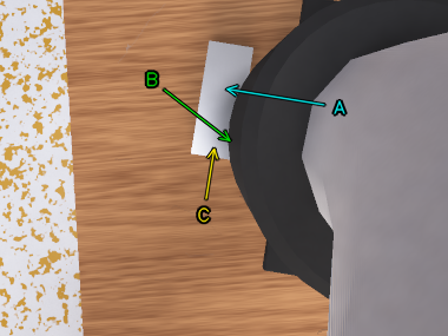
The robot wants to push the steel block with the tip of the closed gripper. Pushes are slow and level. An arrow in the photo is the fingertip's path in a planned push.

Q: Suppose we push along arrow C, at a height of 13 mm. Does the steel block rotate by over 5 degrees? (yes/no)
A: no
